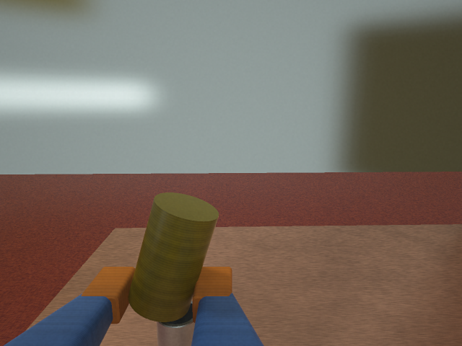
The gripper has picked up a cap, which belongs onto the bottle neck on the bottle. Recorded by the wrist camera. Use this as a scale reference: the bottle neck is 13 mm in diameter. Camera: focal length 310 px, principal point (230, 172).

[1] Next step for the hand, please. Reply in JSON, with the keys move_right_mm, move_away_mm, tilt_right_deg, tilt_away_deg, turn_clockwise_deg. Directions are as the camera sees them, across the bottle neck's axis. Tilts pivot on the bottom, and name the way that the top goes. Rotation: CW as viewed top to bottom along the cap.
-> {"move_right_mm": 5.3, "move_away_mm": -1.2, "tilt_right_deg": -17, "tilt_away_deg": 5, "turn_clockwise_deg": 0}
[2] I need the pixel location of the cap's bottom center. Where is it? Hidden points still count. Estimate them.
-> (159, 300)
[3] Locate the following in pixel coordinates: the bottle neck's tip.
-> (178, 311)
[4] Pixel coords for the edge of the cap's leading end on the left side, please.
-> (128, 296)
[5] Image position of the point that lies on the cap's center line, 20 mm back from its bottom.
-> (177, 240)
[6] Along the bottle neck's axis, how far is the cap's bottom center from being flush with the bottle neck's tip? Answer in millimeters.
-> 4 mm
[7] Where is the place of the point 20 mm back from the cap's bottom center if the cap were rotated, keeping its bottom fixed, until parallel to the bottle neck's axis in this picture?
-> (156, 237)
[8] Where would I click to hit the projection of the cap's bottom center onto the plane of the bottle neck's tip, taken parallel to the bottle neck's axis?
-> (160, 311)
